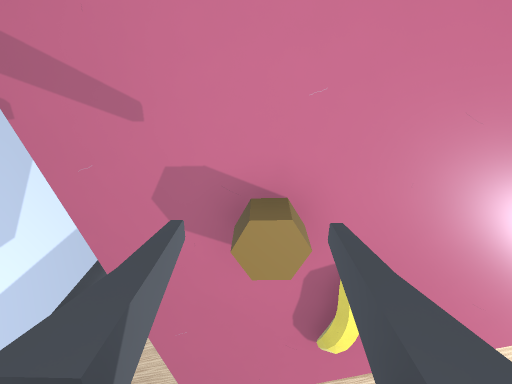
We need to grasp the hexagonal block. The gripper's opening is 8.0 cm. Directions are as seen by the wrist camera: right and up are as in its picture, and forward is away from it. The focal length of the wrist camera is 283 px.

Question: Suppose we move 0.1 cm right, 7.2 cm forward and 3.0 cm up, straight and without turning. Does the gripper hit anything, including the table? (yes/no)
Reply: yes

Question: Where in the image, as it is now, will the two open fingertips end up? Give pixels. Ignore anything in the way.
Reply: (208, 179) and (306, 181)

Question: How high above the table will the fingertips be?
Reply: -0.7 cm

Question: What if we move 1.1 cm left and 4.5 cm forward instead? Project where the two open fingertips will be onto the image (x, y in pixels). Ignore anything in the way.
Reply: (184, 220) and (296, 222)

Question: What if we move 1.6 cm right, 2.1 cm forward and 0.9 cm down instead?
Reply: (218, 239) and (345, 241)

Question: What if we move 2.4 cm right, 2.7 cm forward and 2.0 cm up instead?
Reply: (231, 193) and (354, 195)

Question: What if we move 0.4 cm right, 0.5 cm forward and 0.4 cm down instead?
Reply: (193, 234) and (332, 236)

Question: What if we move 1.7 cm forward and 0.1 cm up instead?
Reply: (191, 223) and (321, 225)

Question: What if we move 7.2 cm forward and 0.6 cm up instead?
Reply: (206, 209) and (305, 211)
